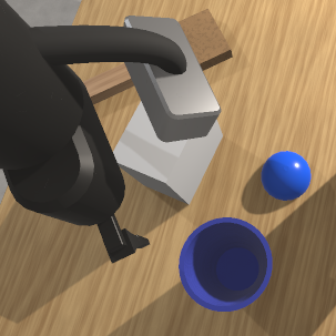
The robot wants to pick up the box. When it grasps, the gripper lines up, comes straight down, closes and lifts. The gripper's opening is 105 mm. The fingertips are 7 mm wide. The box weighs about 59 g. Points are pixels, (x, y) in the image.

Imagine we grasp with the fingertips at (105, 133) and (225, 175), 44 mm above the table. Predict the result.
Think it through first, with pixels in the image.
Way in: clear.
The fingers overlap it by 26 mm from their tips.
Width at the pads: 46 mm
Once gripped, the pads press on it head-on.
Weight: about 59 g
Center of mass: (173, 146), 11 mm horizontally from the middle of where it's gripped
The pads can hold that.
Answer: It's held firmly, and lifts cleanly.
